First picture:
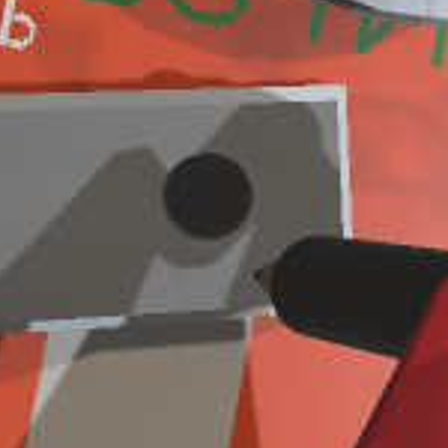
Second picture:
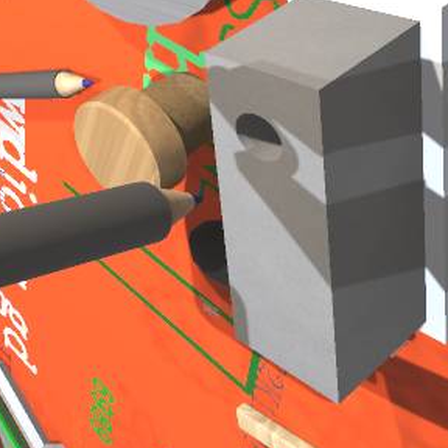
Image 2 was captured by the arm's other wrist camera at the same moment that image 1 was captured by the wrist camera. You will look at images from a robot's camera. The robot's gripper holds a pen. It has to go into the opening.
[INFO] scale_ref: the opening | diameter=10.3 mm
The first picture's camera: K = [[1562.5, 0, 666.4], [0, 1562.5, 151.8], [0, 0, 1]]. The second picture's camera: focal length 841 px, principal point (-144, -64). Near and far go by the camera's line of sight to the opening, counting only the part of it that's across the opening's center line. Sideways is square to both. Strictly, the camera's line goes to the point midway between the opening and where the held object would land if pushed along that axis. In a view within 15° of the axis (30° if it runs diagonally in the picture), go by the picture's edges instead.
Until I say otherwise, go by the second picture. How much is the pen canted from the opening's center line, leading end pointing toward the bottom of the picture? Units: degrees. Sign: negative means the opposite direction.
12
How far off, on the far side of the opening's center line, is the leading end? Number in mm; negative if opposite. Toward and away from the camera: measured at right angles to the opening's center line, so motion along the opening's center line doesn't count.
-9
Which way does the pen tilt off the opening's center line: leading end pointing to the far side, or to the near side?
Far side
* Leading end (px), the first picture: (258, 274)
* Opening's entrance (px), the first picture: (207, 196)
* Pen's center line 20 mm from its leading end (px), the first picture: (345, 291)
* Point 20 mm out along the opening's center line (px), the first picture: (207, 197)
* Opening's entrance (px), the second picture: (258, 137)
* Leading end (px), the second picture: (200, 198)
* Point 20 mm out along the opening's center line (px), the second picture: (189, 184)
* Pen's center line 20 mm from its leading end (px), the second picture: (123, 217)
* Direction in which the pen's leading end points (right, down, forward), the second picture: [0.84, 0.01, 0.54]
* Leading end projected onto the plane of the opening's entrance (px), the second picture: (295, 131)
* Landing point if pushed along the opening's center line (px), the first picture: (251, 262)
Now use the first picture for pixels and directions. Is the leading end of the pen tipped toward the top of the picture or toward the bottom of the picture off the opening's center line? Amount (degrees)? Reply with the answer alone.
2 deg up
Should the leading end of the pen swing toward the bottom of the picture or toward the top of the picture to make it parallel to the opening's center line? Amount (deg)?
2 deg down
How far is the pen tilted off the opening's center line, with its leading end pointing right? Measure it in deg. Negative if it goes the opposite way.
-21
